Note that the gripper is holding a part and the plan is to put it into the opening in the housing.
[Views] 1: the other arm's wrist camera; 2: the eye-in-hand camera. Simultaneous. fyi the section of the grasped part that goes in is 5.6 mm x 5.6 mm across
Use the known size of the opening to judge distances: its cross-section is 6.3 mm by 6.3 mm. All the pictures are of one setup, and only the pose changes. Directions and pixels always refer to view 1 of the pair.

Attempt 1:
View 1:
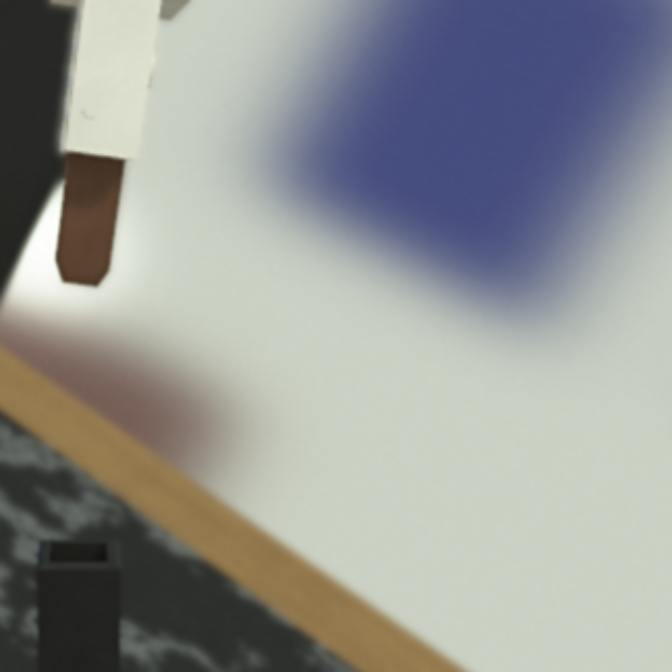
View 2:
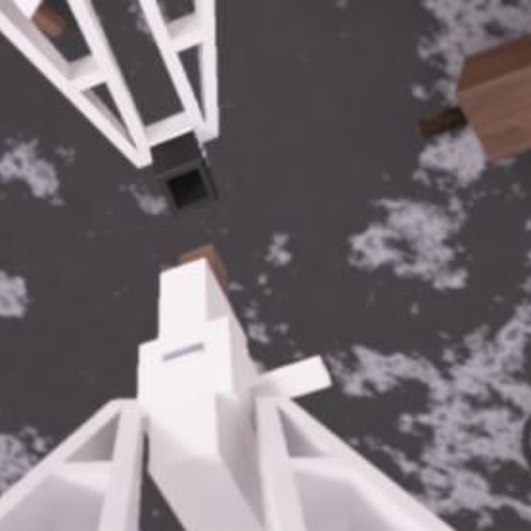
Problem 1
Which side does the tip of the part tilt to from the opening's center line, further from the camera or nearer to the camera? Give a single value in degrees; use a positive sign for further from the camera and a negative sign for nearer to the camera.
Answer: -2.4

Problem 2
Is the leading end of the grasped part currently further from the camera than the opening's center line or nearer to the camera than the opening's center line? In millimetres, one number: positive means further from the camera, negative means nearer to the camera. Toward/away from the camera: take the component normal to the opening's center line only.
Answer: -3.0
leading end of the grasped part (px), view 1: x=78, y=284
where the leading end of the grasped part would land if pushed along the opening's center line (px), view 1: x=78, y=561

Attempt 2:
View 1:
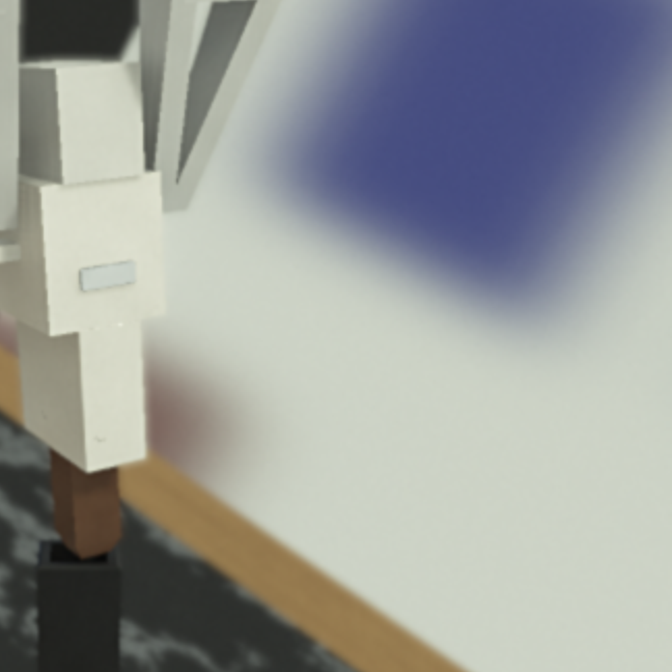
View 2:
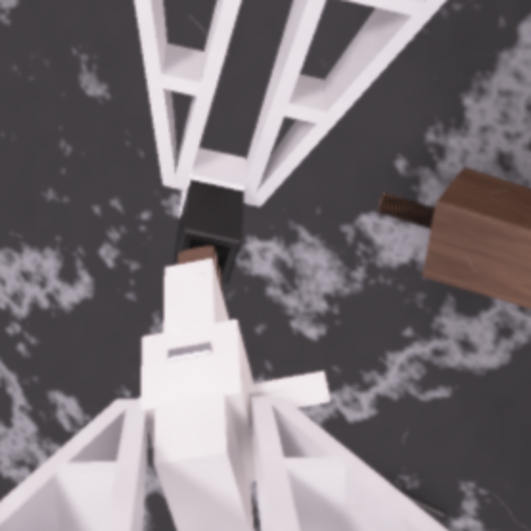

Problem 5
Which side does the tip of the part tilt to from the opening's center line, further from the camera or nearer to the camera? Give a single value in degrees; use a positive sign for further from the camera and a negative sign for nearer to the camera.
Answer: 5.7

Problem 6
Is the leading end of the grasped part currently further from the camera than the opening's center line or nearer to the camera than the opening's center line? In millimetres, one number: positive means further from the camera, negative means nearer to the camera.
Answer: -0.2
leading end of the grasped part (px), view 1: x=88, y=548
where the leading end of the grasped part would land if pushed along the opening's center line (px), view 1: x=88, y=552
